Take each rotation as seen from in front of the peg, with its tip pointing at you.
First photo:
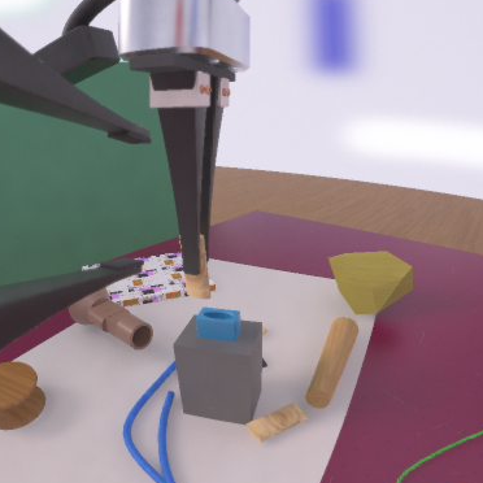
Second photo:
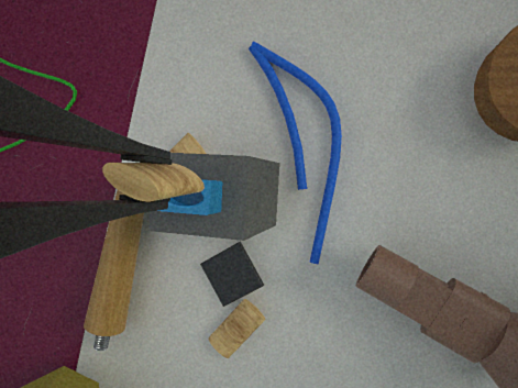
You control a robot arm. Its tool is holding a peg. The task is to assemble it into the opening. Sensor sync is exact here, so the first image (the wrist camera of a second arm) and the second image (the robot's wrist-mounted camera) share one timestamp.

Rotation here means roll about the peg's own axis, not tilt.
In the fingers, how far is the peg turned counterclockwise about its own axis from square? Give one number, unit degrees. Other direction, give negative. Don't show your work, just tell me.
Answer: 24

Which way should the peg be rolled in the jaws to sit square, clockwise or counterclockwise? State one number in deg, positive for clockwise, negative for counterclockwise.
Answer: 24
